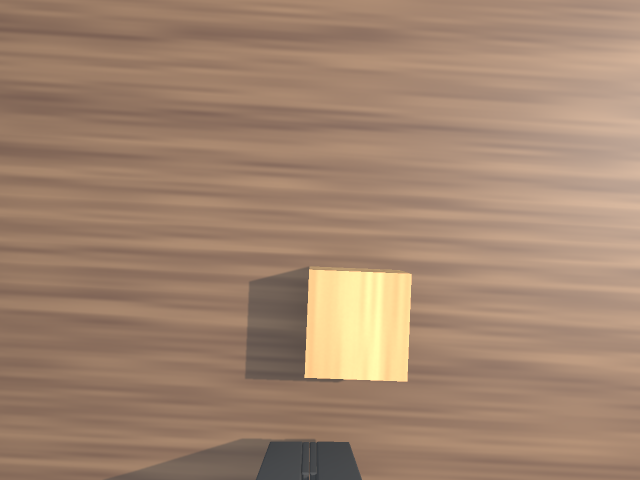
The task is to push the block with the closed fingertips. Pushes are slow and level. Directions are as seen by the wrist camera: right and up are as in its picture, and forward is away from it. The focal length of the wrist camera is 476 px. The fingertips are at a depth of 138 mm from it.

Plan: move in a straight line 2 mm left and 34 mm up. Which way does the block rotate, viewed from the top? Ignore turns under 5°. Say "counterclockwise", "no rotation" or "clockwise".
clockwise
